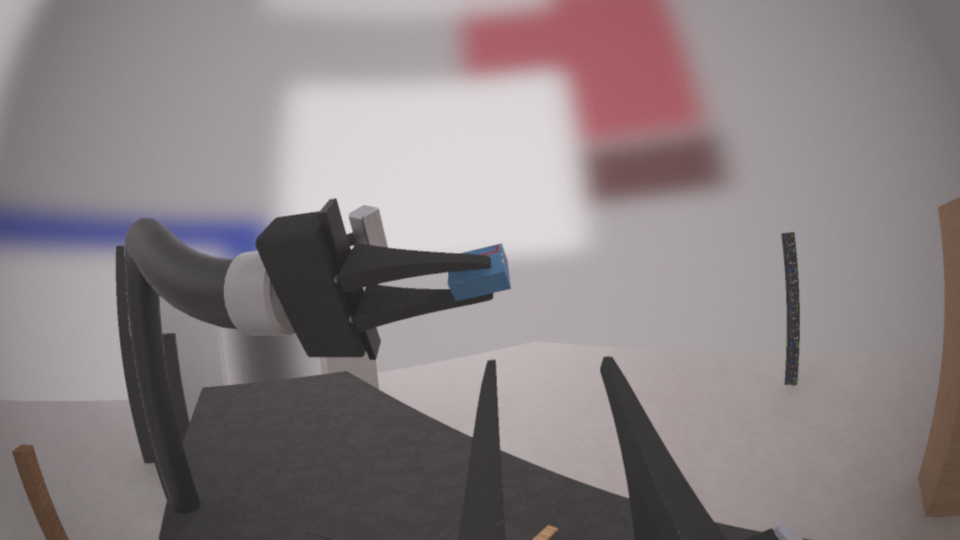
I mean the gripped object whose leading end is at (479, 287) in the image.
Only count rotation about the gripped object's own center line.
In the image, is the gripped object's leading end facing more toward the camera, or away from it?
toward
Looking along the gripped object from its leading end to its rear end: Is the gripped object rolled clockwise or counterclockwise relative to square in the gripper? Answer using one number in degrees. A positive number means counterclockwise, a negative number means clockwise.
12
